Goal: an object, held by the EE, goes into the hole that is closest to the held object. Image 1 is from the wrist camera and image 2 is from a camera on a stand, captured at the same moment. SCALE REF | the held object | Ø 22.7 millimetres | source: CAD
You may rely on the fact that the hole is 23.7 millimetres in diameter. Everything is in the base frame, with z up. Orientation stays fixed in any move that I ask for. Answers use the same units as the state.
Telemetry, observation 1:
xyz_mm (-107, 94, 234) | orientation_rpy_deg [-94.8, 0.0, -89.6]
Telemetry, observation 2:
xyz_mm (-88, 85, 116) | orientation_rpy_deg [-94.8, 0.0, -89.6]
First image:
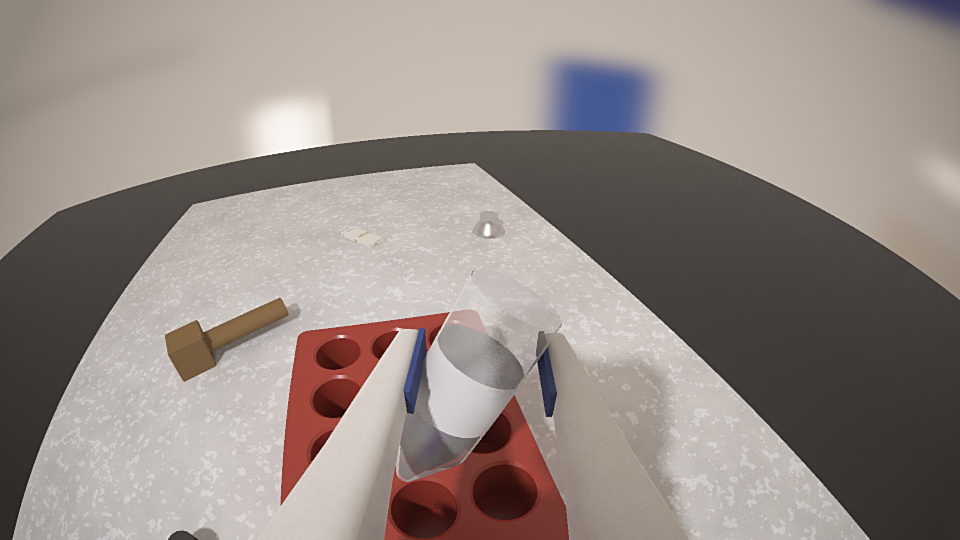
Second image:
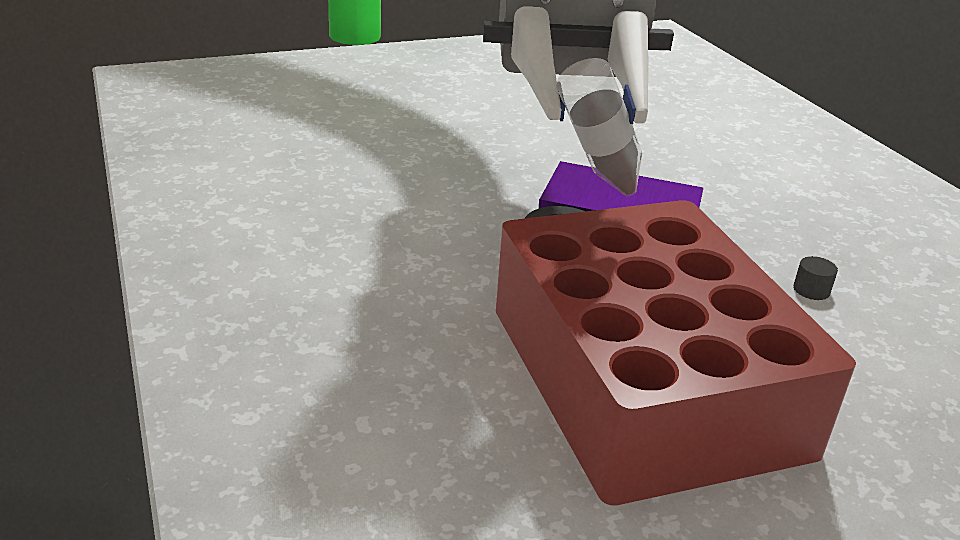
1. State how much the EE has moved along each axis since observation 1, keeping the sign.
(19, -9, -118)

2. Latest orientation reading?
[-94.8, 0.0, -89.6]
